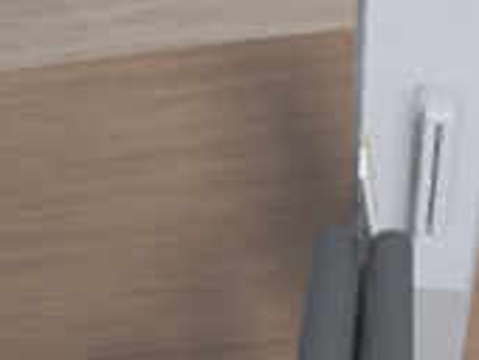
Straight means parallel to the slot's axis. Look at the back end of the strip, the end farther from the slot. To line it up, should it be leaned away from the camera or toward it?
Toward it
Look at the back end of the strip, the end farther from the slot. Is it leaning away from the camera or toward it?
Away
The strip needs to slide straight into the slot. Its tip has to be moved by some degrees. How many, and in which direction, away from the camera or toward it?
18.3 degrees, away from the camera.
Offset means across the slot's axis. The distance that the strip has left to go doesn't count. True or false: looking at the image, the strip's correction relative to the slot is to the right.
True
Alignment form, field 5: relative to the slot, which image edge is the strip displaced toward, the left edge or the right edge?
Left edge
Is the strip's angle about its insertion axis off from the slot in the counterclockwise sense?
Yes.
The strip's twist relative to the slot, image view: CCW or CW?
CCW
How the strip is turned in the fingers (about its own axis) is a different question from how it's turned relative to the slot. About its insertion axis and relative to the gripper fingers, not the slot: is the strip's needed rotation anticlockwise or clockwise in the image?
clockwise
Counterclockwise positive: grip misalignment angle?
+4.2°
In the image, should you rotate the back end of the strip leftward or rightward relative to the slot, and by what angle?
Leftward, 1.8°
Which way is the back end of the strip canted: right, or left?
It's canted right.
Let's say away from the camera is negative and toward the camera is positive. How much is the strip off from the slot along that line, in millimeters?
+5.9 mm
